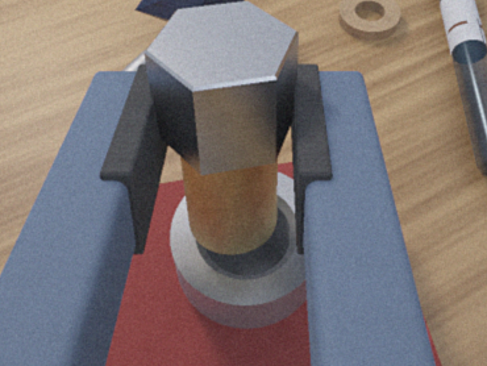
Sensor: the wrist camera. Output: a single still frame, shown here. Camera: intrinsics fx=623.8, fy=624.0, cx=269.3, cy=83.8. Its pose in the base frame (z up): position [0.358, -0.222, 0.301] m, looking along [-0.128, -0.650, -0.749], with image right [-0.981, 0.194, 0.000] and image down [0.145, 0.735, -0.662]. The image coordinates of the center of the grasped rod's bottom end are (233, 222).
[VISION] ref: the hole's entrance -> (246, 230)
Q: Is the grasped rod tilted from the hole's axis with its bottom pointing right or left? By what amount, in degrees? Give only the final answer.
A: left, 1 deg
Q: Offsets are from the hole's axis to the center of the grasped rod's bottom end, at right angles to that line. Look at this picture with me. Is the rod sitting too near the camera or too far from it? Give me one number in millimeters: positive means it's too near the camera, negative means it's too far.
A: -1.7 mm
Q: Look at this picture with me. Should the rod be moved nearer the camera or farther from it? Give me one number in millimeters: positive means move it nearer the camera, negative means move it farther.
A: +1.7 mm
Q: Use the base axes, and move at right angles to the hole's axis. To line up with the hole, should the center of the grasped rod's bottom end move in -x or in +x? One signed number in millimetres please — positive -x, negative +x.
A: +2.9
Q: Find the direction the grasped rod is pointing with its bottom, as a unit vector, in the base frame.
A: [0.03, 0.14, -0.99]
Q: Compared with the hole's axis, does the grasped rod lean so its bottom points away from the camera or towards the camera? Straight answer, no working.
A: towards
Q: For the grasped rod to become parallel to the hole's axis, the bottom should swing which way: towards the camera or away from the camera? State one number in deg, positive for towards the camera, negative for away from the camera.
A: -8
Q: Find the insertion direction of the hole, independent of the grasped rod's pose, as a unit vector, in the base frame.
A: [0.00, 0.00, -1.00]
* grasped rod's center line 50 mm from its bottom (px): (223, 55)
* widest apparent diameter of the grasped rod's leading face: 70 px
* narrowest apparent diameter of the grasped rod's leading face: 57 px
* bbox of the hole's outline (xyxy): [202, 192, 290, 272]
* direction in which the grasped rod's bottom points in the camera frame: [0.00, 0.76, 0.65]
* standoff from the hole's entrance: 1.4 mm
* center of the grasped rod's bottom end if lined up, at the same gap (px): (246, 227)
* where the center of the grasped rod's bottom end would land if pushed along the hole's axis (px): (233, 225)
